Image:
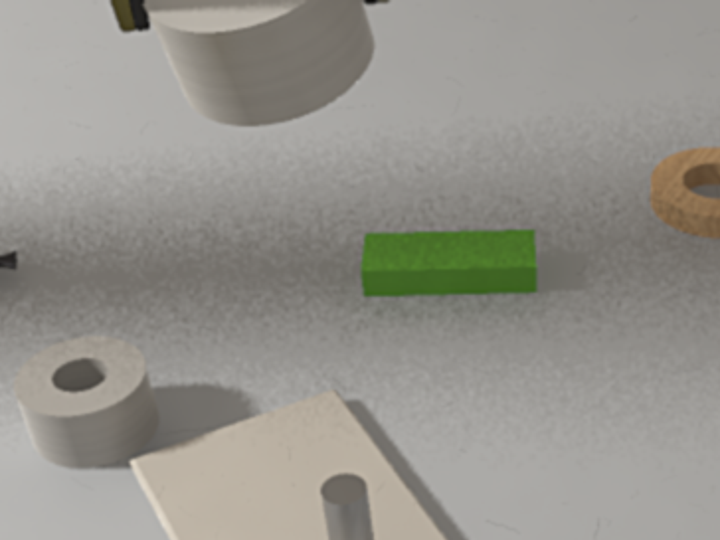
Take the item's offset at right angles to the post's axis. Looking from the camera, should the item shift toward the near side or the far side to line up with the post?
Far side

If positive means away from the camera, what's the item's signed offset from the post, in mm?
-1.1 mm

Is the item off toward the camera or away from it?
toward

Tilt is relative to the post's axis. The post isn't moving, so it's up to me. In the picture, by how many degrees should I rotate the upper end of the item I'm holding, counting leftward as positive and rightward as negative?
-10.9°

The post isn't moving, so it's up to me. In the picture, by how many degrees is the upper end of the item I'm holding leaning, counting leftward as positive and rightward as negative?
10.9°

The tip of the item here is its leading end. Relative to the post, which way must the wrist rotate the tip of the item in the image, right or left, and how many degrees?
Left, 10.9 degrees

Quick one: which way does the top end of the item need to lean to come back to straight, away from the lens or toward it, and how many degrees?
Away from the lens, 7.5°

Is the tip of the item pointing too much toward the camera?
No

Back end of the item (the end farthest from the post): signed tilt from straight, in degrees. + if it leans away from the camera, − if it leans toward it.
-7.5°
